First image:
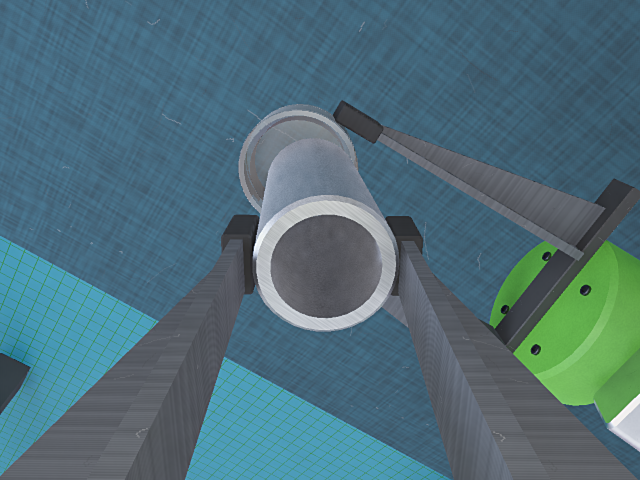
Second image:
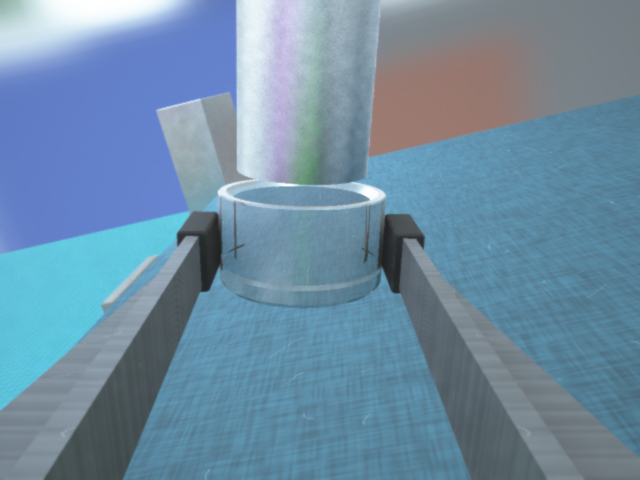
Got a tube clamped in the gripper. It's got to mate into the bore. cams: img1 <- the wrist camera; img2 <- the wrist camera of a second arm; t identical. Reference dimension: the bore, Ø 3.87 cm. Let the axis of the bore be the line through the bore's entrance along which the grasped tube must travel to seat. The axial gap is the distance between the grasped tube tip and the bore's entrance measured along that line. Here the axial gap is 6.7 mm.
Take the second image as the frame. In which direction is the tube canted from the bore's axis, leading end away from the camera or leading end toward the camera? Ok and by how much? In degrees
3° away

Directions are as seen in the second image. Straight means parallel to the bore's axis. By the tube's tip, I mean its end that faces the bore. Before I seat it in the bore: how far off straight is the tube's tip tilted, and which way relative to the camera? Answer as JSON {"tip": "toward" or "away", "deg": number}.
{"tip": "away", "deg": 3}

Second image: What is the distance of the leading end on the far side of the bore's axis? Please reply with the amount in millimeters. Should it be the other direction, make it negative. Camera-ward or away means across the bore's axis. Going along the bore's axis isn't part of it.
-6.7

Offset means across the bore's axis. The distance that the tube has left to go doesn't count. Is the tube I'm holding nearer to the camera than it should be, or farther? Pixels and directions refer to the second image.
It's nearer than it should be.

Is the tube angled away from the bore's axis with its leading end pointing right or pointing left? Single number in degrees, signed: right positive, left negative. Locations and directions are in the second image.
-1
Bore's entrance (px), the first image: (298, 170)
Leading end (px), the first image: (312, 183)
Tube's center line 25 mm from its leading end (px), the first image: (315, 201)
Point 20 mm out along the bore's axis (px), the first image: (295, 182)
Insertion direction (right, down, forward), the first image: [0.01, -0.32, 0.95]
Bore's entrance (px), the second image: (302, 190)
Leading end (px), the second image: (302, 170)
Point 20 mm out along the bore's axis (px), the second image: (304, 118)
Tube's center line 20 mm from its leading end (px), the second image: (305, 92)
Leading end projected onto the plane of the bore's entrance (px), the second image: (301, 195)
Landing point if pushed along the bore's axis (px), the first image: (312, 179)

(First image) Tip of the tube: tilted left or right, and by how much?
Left by 3°

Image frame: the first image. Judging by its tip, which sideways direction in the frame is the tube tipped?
Left

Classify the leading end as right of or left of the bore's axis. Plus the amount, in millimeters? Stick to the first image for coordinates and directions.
5.7 mm right
